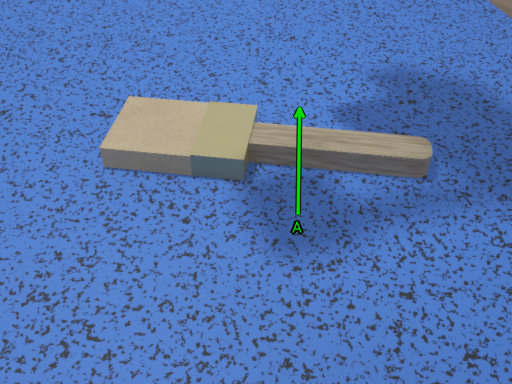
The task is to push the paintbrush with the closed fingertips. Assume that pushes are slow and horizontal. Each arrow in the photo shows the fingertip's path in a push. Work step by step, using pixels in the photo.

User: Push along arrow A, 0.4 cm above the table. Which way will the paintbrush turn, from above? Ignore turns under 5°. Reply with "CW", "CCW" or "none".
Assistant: Center of mass: (240, 140)
Path: (298, 213) to (299, 108)
Looking along the push, its line passes 3.0 cm right of the center of mass.
Pushing on the right turns it counterclockwise.
Answer: CCW
